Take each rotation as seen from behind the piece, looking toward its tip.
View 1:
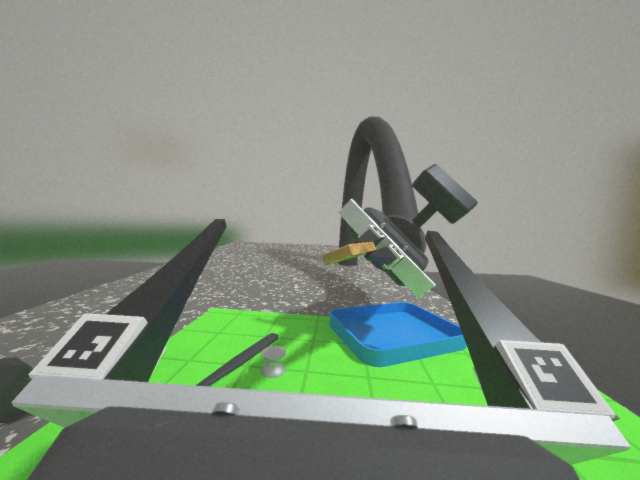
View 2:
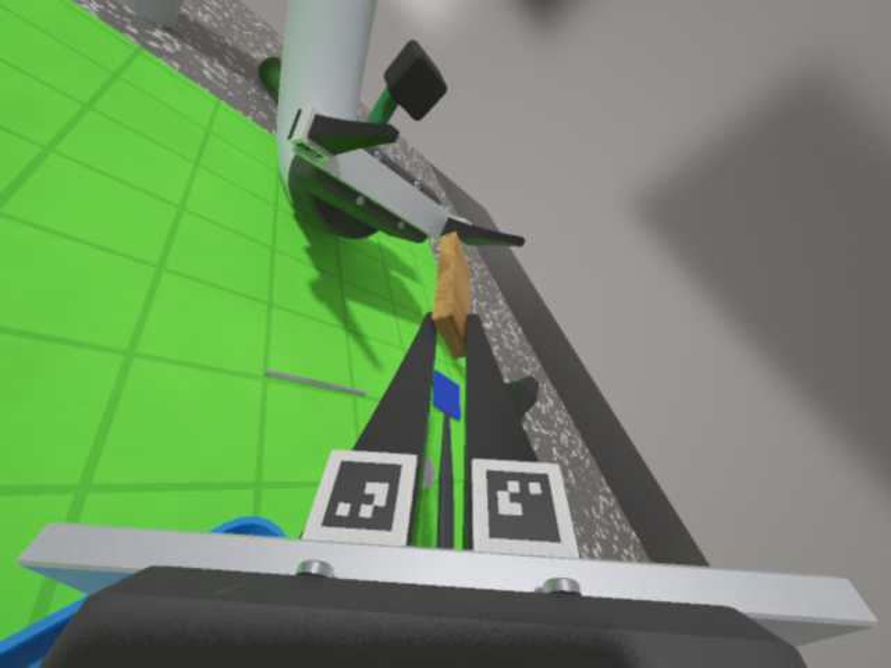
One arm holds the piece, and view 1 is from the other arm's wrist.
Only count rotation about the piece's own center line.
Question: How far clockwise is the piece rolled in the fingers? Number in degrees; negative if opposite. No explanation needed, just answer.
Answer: -22.5

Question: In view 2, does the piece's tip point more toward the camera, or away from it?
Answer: away

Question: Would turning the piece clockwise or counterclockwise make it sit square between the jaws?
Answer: clockwise
